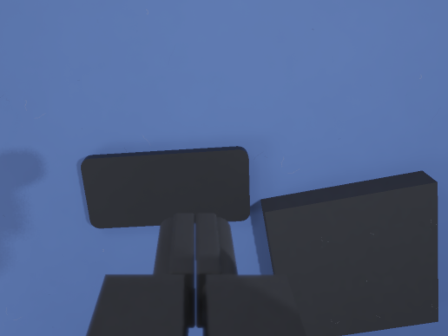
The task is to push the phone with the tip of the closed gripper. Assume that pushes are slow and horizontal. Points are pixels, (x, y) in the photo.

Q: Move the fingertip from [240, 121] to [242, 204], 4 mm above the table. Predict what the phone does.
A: It slides, and turns clockwise by about 35° (seen from above).
